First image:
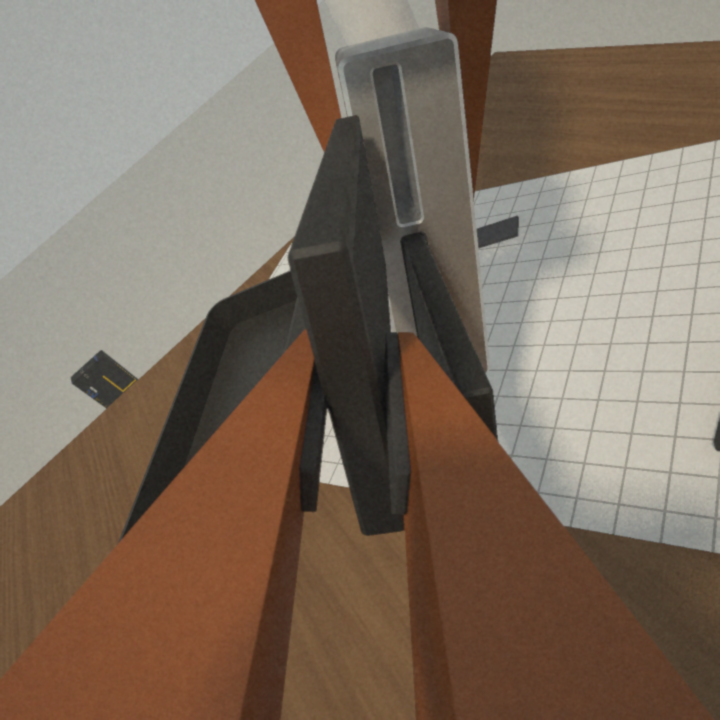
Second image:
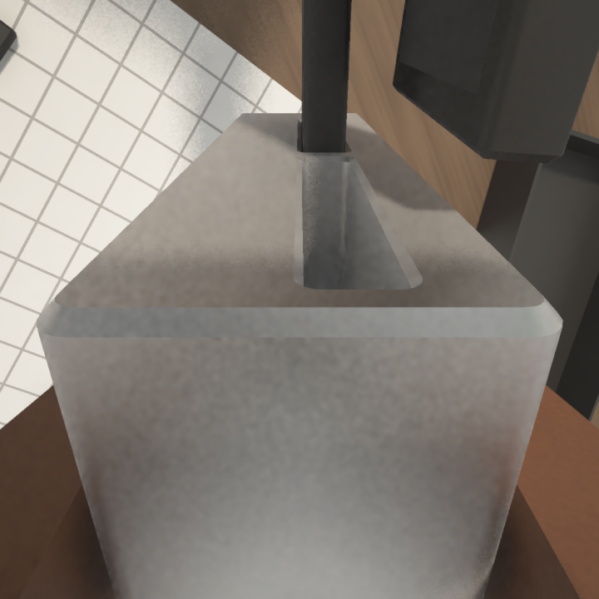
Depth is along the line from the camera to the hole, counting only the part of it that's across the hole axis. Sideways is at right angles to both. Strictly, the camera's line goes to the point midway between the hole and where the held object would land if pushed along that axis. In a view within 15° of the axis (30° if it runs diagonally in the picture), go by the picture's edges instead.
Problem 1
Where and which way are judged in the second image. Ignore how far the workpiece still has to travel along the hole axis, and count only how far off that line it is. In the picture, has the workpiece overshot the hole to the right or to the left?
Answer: It has overshot to the right.

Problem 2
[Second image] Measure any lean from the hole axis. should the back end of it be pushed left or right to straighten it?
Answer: left

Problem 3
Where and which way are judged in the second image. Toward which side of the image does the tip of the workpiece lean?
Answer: Left

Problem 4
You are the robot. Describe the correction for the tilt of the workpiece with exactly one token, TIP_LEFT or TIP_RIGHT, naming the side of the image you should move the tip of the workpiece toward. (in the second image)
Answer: TIP_RIGHT

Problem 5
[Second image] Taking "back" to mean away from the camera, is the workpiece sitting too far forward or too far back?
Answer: too far back

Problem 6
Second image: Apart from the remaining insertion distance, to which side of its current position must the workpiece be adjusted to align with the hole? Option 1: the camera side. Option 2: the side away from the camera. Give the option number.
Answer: 1

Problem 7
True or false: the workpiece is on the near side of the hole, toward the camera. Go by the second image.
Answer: False

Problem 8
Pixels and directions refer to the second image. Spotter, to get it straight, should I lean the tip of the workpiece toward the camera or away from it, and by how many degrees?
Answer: Toward the camera, 3°

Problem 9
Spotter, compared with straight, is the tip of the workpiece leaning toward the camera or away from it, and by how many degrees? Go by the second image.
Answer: Away from the camera, 3°
